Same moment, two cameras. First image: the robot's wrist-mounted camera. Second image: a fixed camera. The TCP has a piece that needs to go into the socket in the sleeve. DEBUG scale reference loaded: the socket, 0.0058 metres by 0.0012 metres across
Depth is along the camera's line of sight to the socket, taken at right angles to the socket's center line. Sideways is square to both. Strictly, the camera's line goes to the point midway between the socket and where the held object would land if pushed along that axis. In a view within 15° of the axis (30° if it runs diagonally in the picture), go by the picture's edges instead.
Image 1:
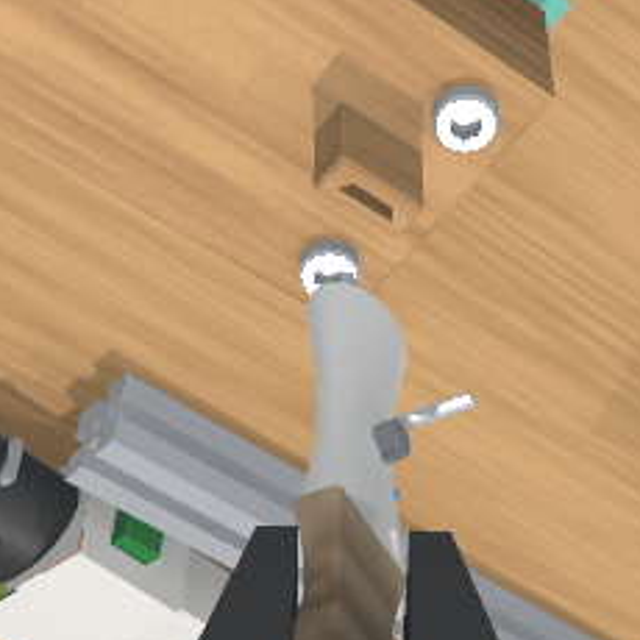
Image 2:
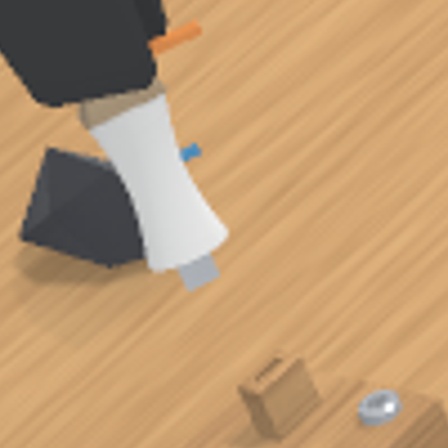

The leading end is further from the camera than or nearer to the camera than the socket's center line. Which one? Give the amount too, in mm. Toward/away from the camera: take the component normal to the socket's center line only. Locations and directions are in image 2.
Nearer, 0.1 mm
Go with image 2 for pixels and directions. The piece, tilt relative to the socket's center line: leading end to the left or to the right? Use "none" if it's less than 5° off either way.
none
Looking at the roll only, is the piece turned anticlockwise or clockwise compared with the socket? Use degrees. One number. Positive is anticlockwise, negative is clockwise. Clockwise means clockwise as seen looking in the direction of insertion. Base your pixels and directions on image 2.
-27
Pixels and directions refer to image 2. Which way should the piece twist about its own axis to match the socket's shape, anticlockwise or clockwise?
Anticlockwise
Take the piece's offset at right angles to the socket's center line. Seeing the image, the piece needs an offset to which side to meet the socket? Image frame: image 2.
The right
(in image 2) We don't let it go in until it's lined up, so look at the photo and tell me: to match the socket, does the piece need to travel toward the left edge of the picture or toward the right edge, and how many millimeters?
Toward the right edge, 2.7 mm
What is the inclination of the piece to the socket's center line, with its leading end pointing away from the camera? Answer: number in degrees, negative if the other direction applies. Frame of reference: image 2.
2
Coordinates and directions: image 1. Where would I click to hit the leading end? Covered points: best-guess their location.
[358, 289]
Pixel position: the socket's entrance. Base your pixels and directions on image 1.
[369, 200]
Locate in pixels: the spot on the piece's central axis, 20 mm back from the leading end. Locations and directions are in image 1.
[353, 470]
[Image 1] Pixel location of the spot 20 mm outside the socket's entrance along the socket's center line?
[370, 355]
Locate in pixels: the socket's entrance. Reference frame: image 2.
[267, 369]
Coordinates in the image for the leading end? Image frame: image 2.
[203, 283]
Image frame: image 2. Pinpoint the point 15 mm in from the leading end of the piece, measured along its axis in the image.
[159, 186]
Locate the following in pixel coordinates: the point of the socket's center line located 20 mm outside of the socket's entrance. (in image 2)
[207, 242]
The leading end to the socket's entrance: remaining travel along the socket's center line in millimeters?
15.1 mm
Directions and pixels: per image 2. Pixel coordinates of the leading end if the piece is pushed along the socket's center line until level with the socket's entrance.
[248, 377]
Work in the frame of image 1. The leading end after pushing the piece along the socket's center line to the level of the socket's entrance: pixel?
[357, 175]
